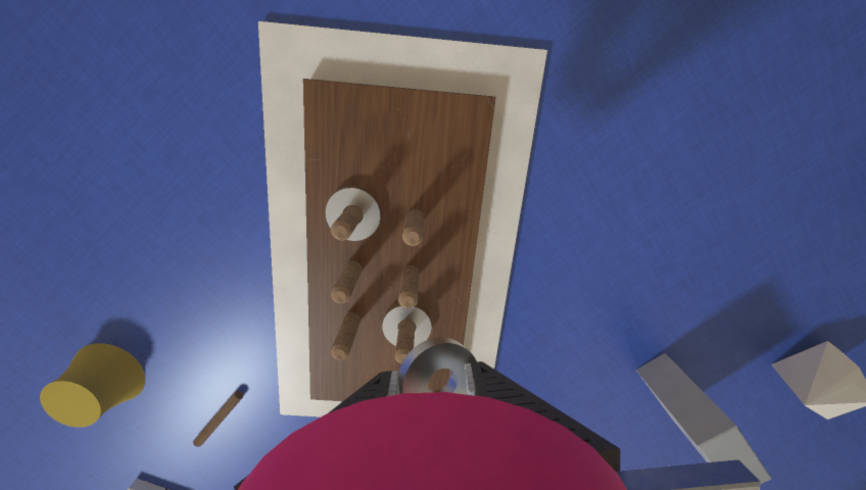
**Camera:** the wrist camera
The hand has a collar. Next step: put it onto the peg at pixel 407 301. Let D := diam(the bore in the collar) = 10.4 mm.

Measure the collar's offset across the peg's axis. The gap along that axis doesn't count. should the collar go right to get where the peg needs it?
no
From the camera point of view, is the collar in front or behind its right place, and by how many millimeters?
Behind, 2.9 mm
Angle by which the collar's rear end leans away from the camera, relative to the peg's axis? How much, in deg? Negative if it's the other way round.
-15
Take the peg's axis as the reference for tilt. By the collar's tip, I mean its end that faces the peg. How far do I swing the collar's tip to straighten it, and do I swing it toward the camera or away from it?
15°, toward the camera
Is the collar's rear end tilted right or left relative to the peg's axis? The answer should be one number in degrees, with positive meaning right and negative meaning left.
18
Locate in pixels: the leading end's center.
[436, 375]
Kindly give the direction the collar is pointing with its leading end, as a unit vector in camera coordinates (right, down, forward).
[-0.34, -0.09, 0.94]
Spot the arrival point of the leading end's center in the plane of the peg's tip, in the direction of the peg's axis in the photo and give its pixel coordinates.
[434, 308]
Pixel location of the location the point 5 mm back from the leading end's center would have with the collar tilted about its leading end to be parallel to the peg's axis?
[436, 385]
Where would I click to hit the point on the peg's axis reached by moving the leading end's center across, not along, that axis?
[400, 367]
